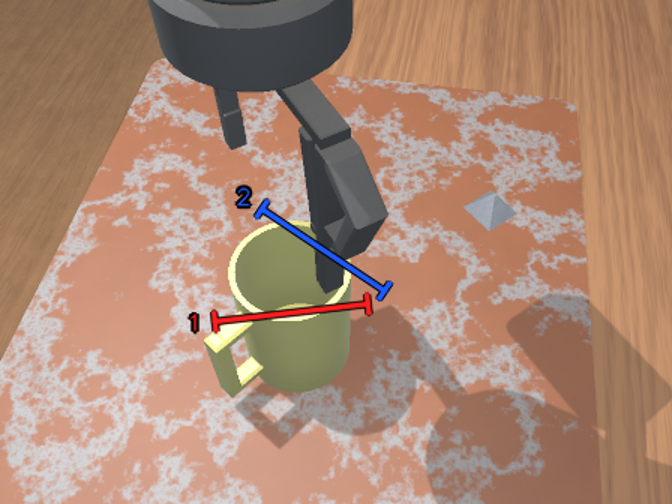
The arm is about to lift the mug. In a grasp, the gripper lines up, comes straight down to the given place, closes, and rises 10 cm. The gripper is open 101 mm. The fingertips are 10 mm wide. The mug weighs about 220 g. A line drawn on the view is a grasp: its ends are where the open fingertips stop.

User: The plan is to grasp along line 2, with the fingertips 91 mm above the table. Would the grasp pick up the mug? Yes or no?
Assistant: No
